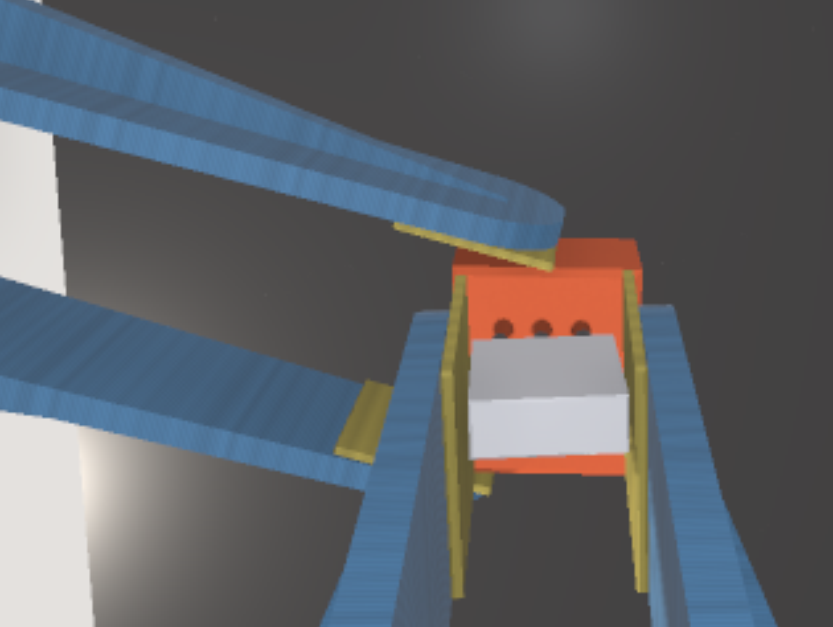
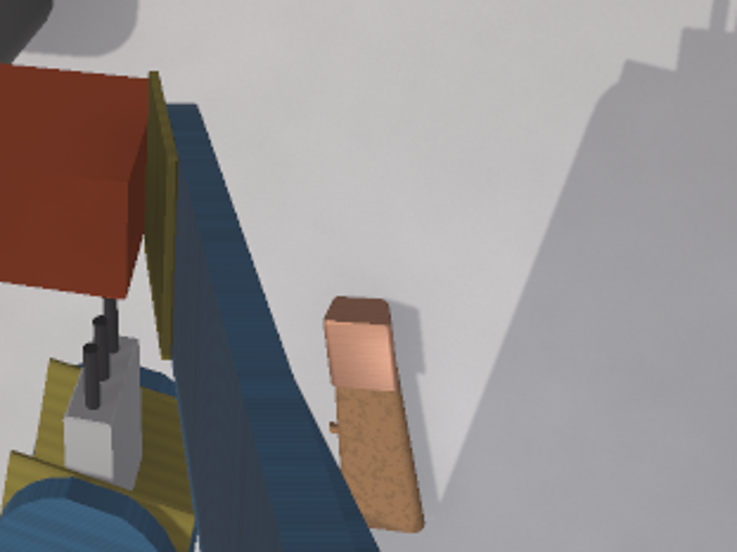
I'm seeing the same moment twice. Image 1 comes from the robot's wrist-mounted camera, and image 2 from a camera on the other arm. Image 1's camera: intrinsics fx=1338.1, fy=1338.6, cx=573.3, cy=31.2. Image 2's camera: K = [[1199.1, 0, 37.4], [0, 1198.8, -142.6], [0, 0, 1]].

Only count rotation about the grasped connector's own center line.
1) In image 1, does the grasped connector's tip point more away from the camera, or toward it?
away
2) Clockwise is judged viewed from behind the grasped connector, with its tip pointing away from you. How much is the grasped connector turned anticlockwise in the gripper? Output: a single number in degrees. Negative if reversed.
0
